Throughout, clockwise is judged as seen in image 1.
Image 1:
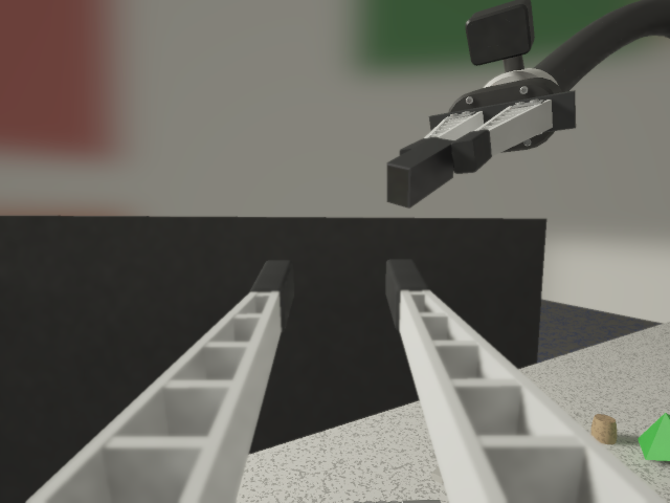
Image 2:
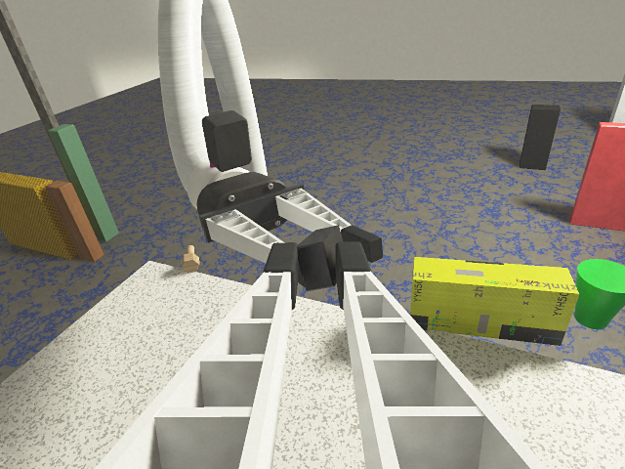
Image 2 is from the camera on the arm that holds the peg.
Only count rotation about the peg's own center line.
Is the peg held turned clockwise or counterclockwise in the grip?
Clockwise
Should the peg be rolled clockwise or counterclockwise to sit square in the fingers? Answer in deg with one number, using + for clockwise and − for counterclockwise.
-14
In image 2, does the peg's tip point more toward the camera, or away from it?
Away
